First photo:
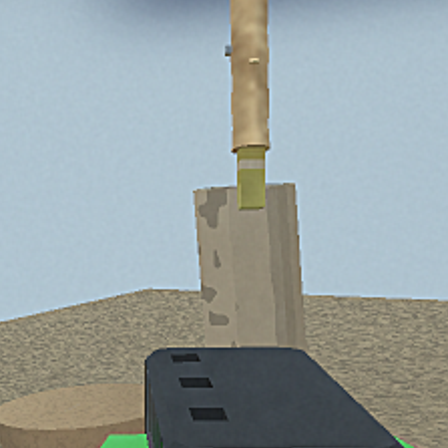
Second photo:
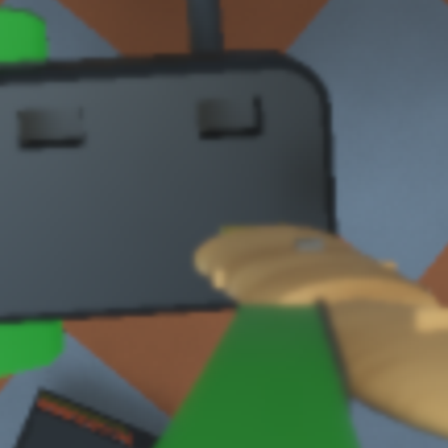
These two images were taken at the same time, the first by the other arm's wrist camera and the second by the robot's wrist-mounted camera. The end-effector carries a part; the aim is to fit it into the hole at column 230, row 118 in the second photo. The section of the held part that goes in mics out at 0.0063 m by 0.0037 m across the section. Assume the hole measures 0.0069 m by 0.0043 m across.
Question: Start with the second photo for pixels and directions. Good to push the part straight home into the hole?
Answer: No. Swing the part's tail end 6° left, pivoting on its leading end. Twist it 3° counterclockwise, as seen from its tail end. Move the part 9.9 mm toward the top of the picture. Then guide it straight in.

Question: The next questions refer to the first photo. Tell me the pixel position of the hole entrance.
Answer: [185, 358]

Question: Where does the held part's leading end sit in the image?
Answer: [251, 208]

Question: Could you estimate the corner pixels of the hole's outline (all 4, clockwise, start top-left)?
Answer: [170, 354], [197, 354], [200, 362], [173, 362]

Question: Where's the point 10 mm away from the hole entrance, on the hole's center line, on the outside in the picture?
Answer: [185, 294]

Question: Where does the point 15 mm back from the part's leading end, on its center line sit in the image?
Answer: [250, 109]

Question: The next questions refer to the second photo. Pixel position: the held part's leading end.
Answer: [253, 244]

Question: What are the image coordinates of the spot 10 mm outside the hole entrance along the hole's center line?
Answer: [238, 127]

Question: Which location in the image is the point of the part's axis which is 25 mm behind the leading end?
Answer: [311, 283]

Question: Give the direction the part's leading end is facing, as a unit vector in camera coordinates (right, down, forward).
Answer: [-0.15, -0.05, 0.99]

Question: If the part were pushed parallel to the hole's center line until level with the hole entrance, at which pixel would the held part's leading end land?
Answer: [231, 210]

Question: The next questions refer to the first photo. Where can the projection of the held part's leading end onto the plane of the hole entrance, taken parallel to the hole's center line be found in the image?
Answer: [248, 358]
